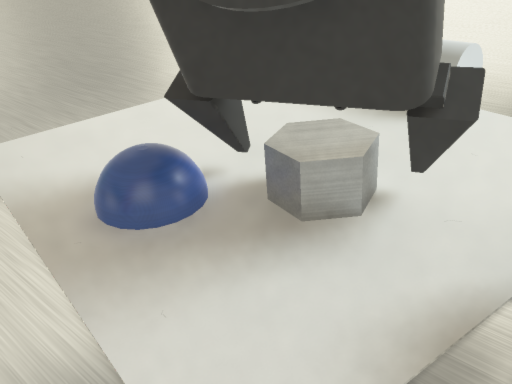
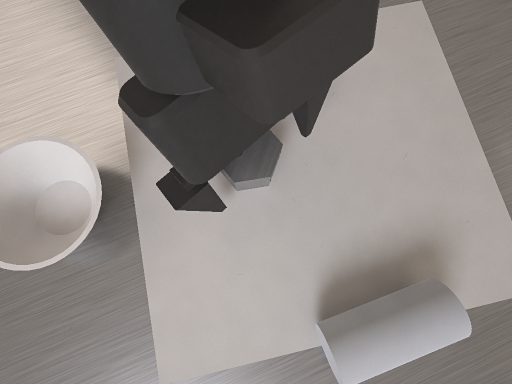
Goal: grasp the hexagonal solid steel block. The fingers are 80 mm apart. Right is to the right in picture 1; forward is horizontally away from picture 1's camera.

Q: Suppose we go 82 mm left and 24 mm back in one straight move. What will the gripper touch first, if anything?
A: The hexagonal solid steel block
